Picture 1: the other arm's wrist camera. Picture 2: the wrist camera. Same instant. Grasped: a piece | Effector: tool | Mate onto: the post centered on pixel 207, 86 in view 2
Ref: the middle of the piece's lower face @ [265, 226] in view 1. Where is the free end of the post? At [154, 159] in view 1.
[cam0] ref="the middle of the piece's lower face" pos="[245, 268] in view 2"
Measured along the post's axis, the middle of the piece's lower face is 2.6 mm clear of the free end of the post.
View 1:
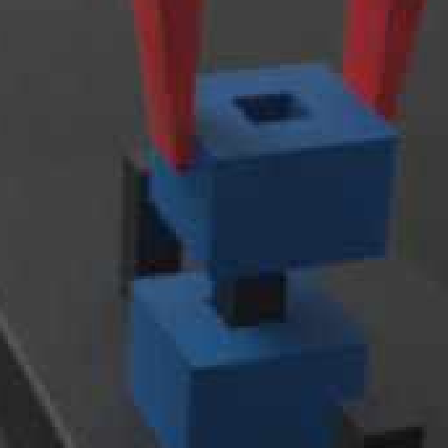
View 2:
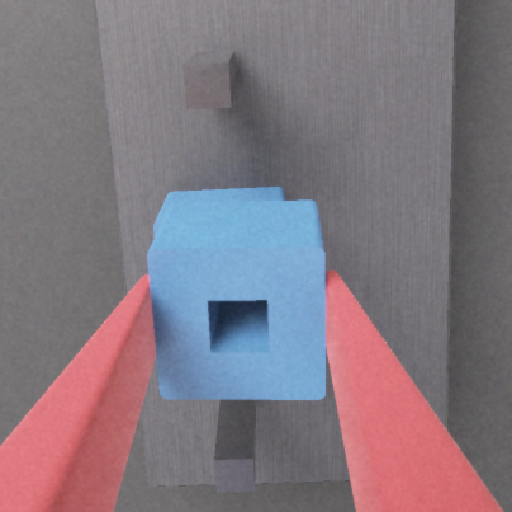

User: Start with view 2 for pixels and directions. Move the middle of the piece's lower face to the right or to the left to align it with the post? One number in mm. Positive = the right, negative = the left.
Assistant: -12.5
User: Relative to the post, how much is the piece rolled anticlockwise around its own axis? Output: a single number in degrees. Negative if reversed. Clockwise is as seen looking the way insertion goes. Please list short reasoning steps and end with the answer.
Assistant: Across its leading end, its midline runs from [174, 269] to [318, 267]
Matched to the post, that would run from [174, 270] to [318, 266]
So it's rolled about 1° clockwise
Answer: -1
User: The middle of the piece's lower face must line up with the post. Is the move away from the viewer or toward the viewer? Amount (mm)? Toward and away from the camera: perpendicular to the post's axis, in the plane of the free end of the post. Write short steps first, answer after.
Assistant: View 2: leading end at [245, 268], post at [207, 86]
View 1: leading end at [265, 226], post at [154, 159]
Let g be the gap along the axis, d the offset away from view 2's camera, and s the offset to the right in view 2
s ≈ 12.5 mm
In view 2 it looks 24.7 mm out along the axis: 0.17 g + 0.92 d - 0.35 s = 24.7
In view 1 it looks -8.9 mm out along the axis: 0.92 g - 0.38 d + 0.05 s = -8.9
Solving: g = 2.5 mm, d = 31.1 mm
Answer: toward, 31.1 mm
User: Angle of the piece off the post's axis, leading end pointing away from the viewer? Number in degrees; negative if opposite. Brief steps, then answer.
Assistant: If it were straight, the piece would be seen about 25° from end-on
It's seen about 28° from end-on
Its rear end leans 28 - 25 = 3° away from the viewer, so its leading end points toward the viewer
Answer: -3
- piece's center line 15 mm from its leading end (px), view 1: [270, 130]
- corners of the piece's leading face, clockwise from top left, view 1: [148, 197], [313, 175], [389, 256], [210, 284]
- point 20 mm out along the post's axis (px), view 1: [159, 39]
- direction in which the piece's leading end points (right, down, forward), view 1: [-0.04, 0.88, 0.48]
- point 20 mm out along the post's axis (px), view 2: [195, 106]
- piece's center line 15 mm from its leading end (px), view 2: [240, 314]
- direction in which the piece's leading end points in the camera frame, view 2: [0.06, -0.28, 0.96]
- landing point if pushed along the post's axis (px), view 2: [246, 262]
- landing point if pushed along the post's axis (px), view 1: [264, 242]
